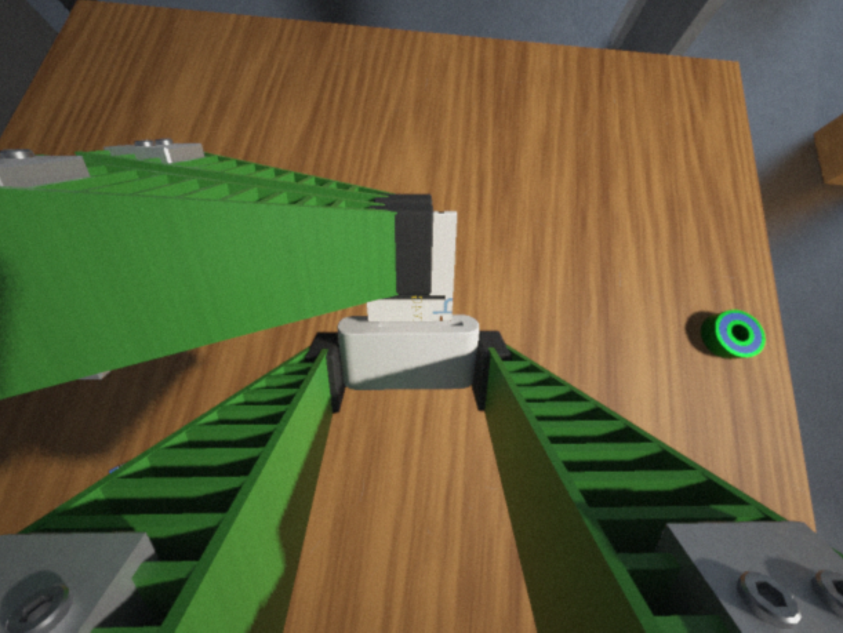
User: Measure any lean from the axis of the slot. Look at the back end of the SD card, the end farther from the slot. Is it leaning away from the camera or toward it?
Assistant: Toward it

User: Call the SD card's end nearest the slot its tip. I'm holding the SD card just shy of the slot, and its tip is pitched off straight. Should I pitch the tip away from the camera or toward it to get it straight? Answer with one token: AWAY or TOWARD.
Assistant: TOWARD

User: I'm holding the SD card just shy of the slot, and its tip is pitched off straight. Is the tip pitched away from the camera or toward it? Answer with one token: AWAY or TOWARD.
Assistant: AWAY

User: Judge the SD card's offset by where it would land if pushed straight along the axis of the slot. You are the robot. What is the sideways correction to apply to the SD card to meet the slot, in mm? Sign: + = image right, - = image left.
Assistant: +3.3 mm

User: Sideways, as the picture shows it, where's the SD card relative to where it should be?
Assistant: Too far left

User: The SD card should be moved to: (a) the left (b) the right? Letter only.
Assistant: b
